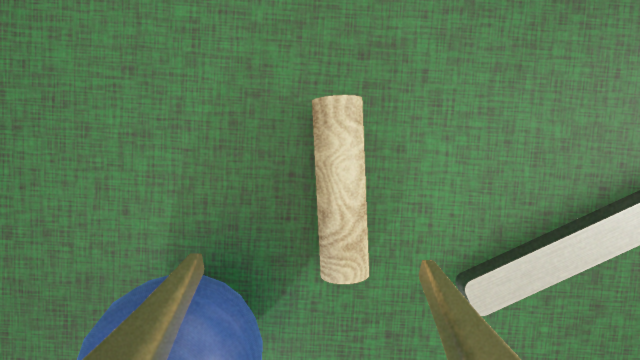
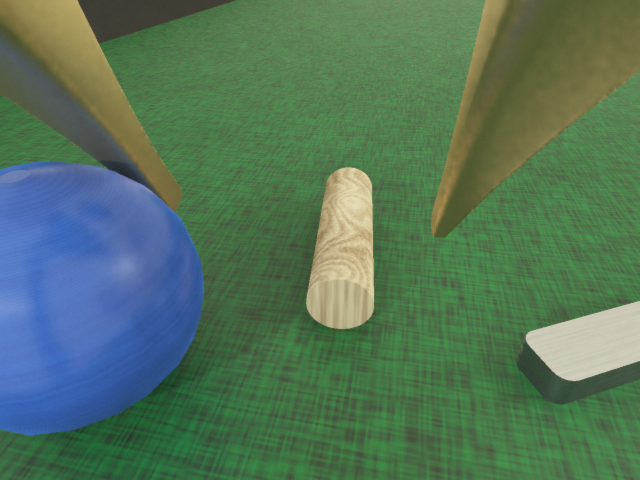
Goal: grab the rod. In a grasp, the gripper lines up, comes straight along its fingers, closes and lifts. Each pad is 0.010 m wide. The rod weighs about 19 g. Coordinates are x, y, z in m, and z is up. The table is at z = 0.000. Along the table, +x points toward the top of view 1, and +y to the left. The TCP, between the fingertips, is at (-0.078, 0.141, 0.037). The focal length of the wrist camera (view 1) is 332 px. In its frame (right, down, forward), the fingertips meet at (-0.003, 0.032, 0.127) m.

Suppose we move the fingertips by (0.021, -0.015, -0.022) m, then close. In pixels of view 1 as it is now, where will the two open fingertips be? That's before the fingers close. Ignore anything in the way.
(253, 198) and (440, 204)

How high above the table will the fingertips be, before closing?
0.016 m

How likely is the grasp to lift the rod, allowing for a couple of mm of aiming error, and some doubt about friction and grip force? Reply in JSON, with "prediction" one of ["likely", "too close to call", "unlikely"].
{"prediction": "too close to call"}

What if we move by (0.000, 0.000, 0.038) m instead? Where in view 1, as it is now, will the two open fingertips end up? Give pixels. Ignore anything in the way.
(154, 307) and (464, 315)
